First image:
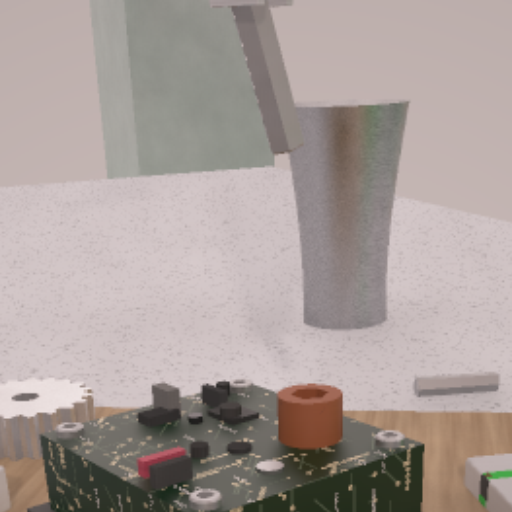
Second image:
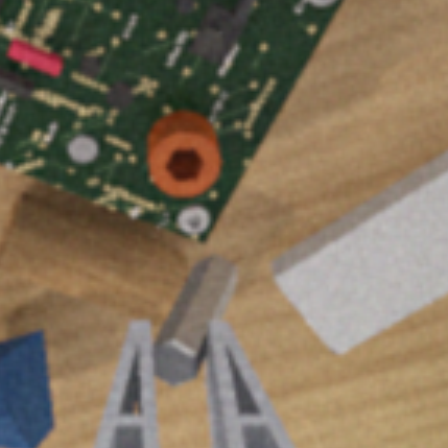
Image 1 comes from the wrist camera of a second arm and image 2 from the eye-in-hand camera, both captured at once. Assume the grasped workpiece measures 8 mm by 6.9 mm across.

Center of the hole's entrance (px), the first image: (309, 393)
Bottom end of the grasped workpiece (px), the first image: (287, 148)
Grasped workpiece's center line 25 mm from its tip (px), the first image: (252, 17)
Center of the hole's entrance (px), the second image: (184, 165)
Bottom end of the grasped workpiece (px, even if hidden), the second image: (216, 273)
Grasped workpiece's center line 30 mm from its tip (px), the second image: (178, 352)
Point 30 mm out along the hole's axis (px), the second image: (194, 236)
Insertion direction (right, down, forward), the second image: [0.01, -0.59, 0.81]
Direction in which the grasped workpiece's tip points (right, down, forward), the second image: [0.28, -0.45, 0.85]
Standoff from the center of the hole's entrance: 51.4 mm
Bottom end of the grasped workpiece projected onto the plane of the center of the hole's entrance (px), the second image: (196, 142)
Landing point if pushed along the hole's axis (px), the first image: (293, 388)
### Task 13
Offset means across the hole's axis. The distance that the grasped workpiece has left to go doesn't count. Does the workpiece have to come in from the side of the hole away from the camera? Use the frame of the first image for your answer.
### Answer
Yes
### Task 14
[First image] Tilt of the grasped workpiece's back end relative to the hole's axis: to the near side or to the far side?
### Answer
Near side
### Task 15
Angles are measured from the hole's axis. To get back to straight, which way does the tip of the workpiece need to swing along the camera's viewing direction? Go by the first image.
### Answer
Toward the camera
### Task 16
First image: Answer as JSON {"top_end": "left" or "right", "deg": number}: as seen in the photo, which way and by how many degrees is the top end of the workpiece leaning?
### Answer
{"top_end": "left", "deg": 14}
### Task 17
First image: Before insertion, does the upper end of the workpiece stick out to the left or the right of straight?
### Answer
left
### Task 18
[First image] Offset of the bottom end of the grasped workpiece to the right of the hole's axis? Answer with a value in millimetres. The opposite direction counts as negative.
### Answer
-3.6
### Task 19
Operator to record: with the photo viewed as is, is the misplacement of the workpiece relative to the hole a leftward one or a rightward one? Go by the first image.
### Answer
Leftward
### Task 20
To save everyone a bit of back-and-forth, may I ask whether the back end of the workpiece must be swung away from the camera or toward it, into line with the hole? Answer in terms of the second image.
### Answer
Away
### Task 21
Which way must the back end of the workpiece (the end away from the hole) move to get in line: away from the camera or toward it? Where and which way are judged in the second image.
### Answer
Away from the camera
